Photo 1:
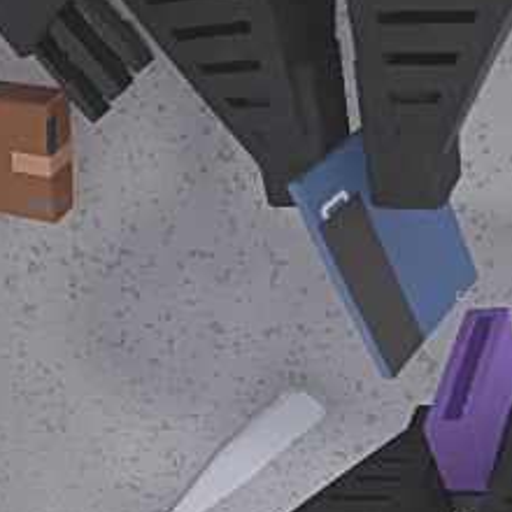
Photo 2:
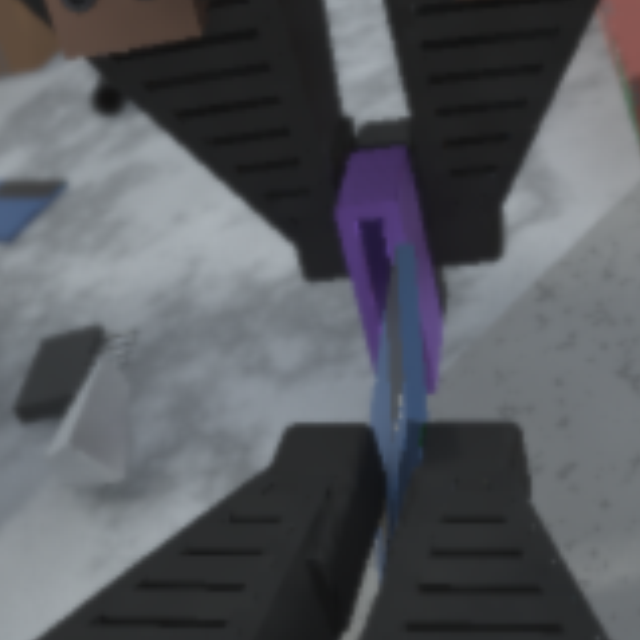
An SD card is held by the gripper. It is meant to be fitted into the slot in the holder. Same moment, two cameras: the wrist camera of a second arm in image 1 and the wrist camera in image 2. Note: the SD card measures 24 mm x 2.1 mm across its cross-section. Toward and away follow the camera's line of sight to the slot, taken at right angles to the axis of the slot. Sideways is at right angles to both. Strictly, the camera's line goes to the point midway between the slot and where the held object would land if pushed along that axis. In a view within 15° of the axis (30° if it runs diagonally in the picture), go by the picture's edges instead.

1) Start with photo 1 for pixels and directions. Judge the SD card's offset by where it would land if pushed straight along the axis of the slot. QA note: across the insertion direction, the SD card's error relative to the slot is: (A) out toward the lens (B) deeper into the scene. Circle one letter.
A
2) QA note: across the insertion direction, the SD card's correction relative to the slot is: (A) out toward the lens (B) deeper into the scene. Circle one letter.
B
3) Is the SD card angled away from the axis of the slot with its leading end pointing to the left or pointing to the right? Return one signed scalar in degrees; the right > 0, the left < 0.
6.9
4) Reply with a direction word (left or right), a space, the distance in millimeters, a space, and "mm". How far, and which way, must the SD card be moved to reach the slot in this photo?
right 4 mm
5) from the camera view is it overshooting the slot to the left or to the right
to the left
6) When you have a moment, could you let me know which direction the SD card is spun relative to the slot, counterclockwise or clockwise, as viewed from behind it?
Clockwise
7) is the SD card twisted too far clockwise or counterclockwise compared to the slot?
clockwise
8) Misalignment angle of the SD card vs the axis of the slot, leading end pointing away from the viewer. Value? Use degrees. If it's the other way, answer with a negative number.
-3.2
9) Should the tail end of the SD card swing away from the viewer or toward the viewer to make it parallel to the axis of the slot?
toward
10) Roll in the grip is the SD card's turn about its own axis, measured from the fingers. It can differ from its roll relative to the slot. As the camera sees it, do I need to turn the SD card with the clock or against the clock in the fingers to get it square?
against
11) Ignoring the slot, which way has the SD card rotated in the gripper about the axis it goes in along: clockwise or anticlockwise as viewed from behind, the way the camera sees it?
clockwise
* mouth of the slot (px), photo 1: (468, 363)
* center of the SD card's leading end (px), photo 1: (433, 325)
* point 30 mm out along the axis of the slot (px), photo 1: (426, 200)
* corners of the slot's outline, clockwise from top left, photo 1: (476, 316), (493, 315), (459, 418), (440, 418)
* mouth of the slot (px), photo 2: (387, 304)
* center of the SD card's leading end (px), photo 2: (390, 330)
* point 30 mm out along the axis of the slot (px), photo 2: (359, 463)
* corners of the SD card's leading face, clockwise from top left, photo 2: (396, 241), (414, 243), (386, 411), (369, 409)
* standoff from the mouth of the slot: 11 mm
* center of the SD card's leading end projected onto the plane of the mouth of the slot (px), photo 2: (400, 278)
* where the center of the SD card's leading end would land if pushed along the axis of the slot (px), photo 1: (449, 379)
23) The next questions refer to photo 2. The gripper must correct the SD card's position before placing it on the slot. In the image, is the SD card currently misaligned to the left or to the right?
To the right
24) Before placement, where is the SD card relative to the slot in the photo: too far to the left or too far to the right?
It's too far to the right.
